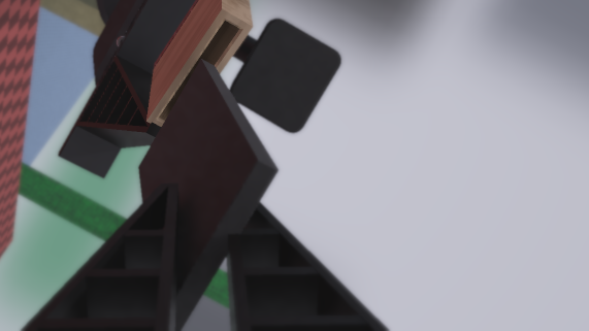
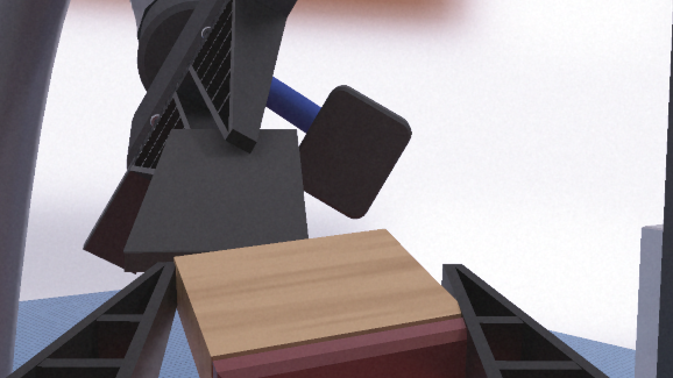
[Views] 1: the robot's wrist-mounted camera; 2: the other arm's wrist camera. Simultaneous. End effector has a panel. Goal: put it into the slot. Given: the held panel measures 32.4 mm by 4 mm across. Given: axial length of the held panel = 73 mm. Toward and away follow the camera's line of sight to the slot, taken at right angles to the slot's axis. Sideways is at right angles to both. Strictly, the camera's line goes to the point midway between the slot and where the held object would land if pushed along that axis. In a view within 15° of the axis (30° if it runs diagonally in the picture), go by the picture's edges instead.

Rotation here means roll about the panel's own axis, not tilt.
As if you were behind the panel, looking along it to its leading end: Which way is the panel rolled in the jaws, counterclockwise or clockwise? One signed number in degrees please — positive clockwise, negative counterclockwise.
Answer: 30.8
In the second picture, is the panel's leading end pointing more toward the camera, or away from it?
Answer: Toward
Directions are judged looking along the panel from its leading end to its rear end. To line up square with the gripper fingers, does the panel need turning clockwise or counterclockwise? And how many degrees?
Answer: 30.8° clockwise
